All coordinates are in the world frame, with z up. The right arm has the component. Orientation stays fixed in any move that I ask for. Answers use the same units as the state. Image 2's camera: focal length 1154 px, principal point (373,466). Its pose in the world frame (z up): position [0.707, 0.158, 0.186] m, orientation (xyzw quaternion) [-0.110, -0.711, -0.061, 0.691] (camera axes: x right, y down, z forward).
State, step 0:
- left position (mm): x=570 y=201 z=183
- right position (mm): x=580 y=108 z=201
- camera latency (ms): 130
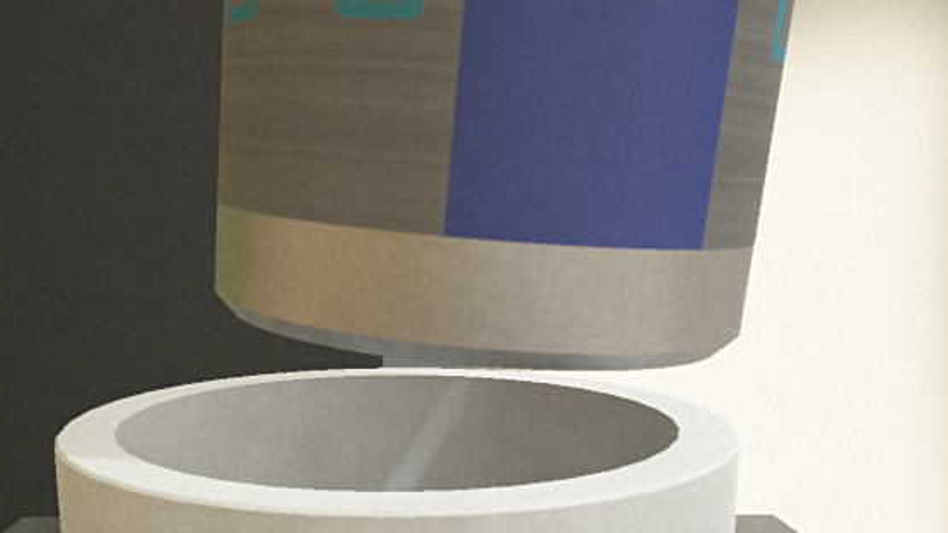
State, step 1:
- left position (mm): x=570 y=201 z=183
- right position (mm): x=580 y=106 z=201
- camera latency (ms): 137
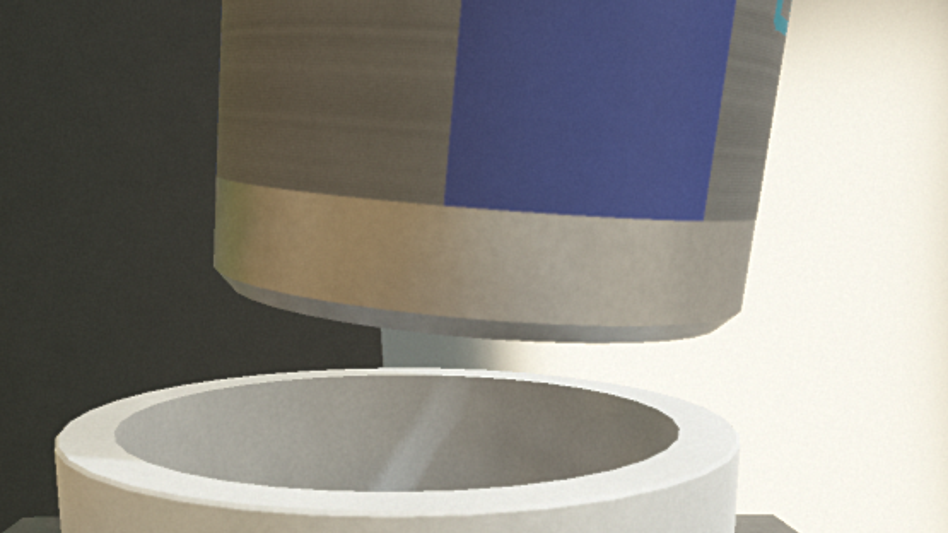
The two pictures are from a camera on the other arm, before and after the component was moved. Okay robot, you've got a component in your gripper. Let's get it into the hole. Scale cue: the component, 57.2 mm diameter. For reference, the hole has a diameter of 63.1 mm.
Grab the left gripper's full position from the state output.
x=570 y=201 z=183
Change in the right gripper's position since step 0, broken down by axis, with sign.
x=0 y=-2 z=0
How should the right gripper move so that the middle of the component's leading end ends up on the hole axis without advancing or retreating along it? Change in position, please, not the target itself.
x=0 y=-1 z=-9
